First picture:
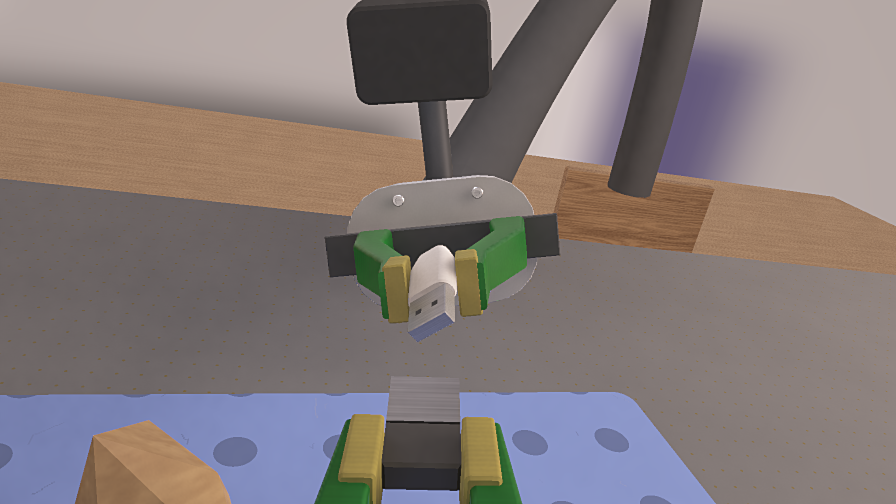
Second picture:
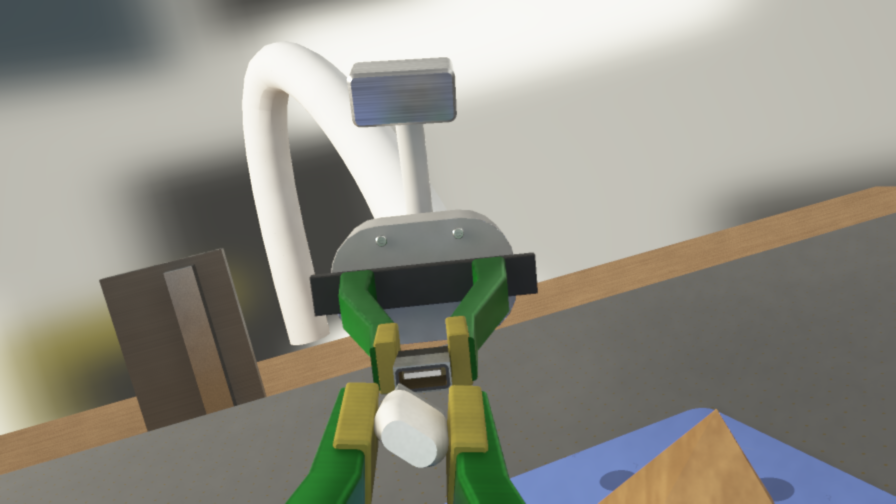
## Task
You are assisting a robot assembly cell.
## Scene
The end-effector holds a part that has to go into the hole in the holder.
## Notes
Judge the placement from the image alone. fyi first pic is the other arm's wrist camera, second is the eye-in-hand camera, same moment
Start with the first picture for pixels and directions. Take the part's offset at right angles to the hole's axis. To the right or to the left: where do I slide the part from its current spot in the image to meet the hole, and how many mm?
To the left, 0.9 mm
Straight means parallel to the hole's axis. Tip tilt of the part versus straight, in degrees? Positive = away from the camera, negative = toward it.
+4°
